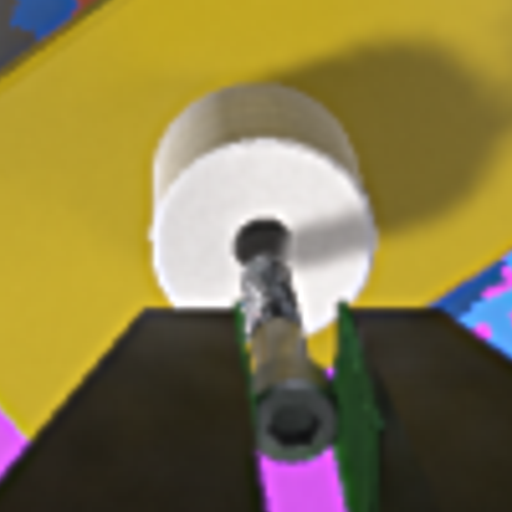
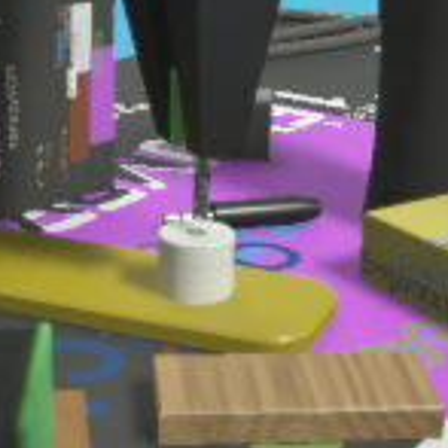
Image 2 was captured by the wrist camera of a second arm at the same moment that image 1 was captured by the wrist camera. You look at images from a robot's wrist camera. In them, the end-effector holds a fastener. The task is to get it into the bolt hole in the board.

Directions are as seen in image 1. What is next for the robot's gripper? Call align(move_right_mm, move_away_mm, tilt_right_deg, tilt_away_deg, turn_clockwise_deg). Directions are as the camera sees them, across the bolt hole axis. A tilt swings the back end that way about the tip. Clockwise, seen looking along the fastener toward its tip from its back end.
align(0.2, -1.1, -1, 0, 0)
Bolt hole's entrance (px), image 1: (264, 246)
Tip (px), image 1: (265, 276)
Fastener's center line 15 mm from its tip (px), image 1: (283, 368)
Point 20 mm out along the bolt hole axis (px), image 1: (282, 365)
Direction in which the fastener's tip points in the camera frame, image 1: [-0.02, -0.38, 0.93]
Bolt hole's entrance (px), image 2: (196, 232)
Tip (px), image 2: (200, 217)
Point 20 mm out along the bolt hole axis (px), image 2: (198, 148)
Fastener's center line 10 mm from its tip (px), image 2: (201, 175)
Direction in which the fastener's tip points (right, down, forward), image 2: [-0.01, 0.94, 0.34]
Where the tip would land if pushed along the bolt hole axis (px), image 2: (200, 231)
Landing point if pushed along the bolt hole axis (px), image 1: (263, 259)
